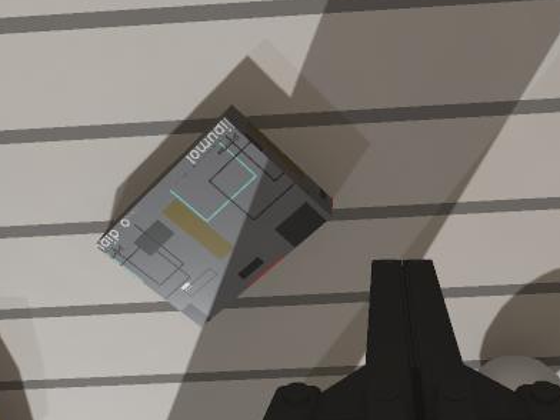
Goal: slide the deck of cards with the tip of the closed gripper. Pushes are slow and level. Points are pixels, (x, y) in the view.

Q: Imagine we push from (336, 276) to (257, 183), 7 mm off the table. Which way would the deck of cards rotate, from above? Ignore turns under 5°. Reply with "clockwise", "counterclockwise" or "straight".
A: counterclockwise
